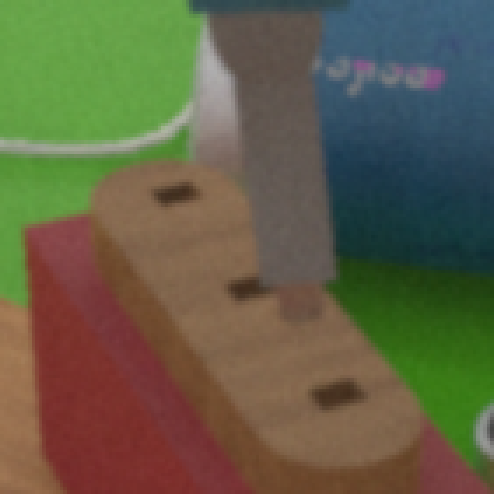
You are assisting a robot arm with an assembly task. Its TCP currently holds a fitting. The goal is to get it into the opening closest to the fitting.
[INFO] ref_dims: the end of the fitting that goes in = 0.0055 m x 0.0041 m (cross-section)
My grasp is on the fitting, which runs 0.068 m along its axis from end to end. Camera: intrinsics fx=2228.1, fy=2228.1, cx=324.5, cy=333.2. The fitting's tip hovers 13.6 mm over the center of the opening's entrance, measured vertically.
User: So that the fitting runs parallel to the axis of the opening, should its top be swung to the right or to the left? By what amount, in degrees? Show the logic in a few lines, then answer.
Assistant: Leading end at [303, 315]
30 mm back along its center line: [277, 107]
If it were straight, that would be at [303, 86]
The difference has a component of 26.0 px to the left
At about 9.29 px/mm, that's 26.0 / 9.29 = 2.8 mm
Its top leans asin(2.8 / 30) = 5° that way, so its leading end points to the right
Answer: 5° right
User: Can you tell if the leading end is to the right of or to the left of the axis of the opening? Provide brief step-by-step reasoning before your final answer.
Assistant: Leading end at [303, 315], opening at [337, 394]
Gap along the axis ≈ 13.6 mm
Pushed straight in, it lands at [303, 409]
Its miss has a component of 34.1 px to the left
Scale that way ≈ 8.33 px/mm
Offset = 34.1 / 8.33 = 4.1 mm
Answer: left
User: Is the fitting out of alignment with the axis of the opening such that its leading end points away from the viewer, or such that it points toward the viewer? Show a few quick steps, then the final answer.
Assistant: Leading end at [303, 315]
30 mm back along its center line: [277, 107]
If it were straight, that would be at [303, 86]
The difference has a component of 18.0 px toward the viewer
At about 4.46 px/mm, that's 18.0 / 4.46 = 4.0 mm
Its top leans asin(4.0 / 30) = 8° that way, so its leading end points away from the viewer
Answer: away
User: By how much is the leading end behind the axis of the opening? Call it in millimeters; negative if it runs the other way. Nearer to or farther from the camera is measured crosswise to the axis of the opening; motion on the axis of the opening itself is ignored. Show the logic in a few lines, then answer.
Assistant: Leading end at [303, 315], opening at [337, 394]
Gap along the axis ≈ 13.6 mm
Pushed straight in, it lands at [303, 409]
Its miss has a component of 15.0 px toward the viewer
Scale that way ≈ 4.94 px/mm
Offset = 15.0 / 4.94 = 3.0 mm
Answer: -3.0
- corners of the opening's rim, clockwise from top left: [305, 390], [352, 377], [369, 398], [322, 411]
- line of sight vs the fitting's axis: 48°
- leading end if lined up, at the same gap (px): [338, 301]
